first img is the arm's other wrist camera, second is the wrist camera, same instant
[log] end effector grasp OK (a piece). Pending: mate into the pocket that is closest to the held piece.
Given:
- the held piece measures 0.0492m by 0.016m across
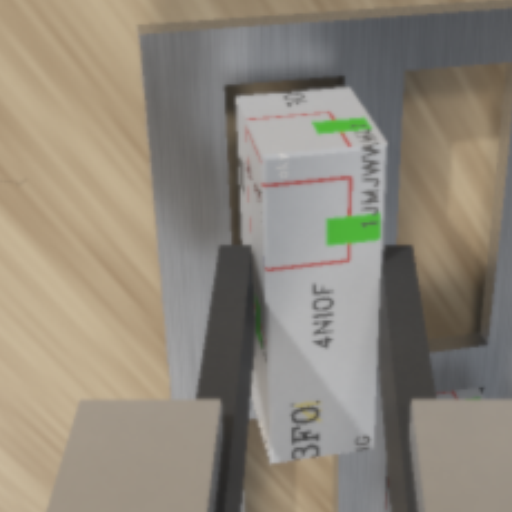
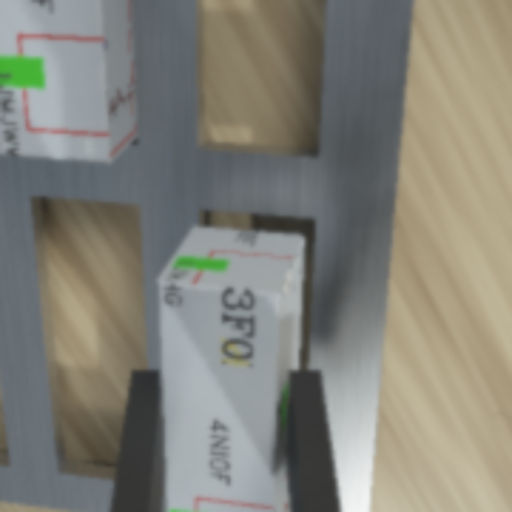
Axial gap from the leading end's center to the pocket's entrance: 0.0036 m
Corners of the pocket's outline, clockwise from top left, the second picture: [198, 209], [316, 218], [302, 505], [202, 492]
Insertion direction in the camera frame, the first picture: [-0.22, -0.53, 0.82]
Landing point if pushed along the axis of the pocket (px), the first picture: [290, 234]
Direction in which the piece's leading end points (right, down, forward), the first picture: [-0.22, -0.53, 0.82]
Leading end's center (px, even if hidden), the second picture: [247, 380]
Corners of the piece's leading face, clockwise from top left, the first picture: [239, 98], [345, 89], [341, 370], [250, 382]
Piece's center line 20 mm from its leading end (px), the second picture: [218, 449]
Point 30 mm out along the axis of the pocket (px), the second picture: [210, 473]

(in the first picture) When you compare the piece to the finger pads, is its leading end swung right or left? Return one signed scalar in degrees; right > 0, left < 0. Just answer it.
-13

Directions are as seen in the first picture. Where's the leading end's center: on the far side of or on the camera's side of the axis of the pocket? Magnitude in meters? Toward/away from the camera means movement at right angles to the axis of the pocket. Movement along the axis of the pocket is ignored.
Camera's side, 0.0003 m

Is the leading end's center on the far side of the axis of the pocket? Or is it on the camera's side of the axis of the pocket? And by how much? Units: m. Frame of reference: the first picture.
Camera's side, 0.0003 m

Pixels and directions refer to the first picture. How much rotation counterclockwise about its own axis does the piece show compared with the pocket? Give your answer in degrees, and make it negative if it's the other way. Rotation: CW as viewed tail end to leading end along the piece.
0
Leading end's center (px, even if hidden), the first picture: [294, 246]
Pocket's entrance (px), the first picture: [287, 237]
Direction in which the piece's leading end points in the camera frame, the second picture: [0.22, -0.52, 0.83]

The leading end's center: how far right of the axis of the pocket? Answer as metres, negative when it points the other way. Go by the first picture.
0.0005
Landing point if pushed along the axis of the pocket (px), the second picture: [251, 369]
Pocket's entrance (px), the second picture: [254, 367]

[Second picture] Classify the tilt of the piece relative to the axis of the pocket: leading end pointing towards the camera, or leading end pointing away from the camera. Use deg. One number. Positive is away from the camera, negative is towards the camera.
0
